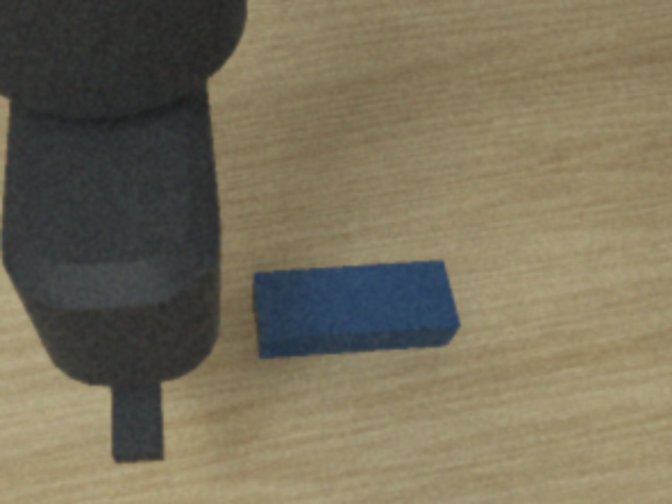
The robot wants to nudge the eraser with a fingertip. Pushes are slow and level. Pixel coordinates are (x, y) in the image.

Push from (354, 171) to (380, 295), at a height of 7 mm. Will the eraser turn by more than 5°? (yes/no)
yes
